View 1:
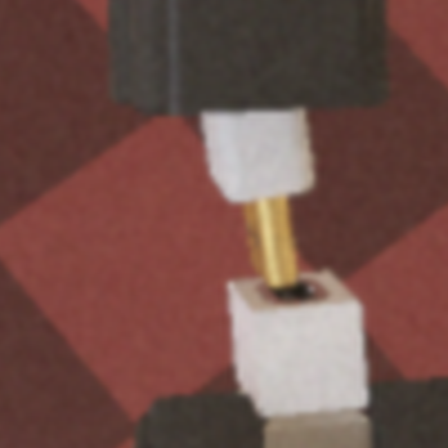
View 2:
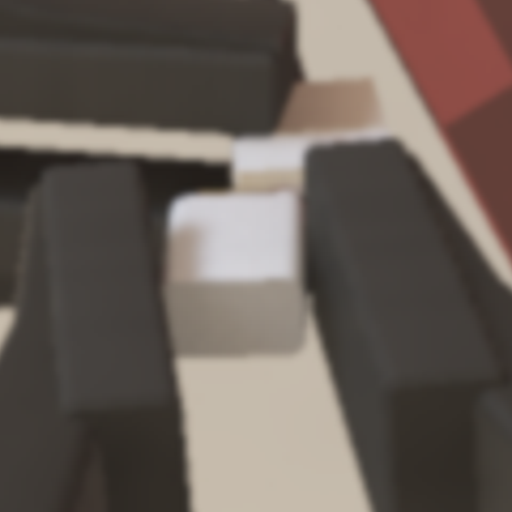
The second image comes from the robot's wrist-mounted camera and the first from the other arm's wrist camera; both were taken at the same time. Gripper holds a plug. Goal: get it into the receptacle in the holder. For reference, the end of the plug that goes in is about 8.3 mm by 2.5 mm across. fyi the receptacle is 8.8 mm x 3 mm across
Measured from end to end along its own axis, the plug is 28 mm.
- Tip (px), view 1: (275, 273)
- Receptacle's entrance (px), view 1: (291, 291)
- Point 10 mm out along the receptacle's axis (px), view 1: (281, 163)
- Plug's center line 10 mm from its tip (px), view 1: (256, 143)
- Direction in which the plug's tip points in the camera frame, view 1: [0.18, 0.96, 0.22]
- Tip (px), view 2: (242, 203)
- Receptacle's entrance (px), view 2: (319, 208)
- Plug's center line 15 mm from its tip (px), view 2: (237, 260)
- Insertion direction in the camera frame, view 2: [0.17, -0.30, 0.94]
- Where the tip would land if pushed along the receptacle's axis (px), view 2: (241, 191)
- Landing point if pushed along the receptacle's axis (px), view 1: (278, 309)
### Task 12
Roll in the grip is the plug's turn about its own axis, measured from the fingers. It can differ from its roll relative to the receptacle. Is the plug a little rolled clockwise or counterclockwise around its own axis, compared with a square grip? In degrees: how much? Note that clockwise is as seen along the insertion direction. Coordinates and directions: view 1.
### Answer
0°
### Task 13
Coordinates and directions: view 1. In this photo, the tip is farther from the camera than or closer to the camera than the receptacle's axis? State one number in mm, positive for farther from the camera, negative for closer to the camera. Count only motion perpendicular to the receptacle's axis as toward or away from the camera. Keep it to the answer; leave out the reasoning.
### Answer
-6.7
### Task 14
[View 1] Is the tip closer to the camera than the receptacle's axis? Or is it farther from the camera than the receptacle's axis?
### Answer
Closer
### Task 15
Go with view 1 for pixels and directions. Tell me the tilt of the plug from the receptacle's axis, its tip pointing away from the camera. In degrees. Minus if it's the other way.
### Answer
4
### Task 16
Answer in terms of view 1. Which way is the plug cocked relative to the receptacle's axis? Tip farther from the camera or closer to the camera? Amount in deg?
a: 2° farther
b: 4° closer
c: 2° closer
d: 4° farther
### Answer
d
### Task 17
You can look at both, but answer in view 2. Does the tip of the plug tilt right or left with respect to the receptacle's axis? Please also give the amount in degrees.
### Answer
3° right
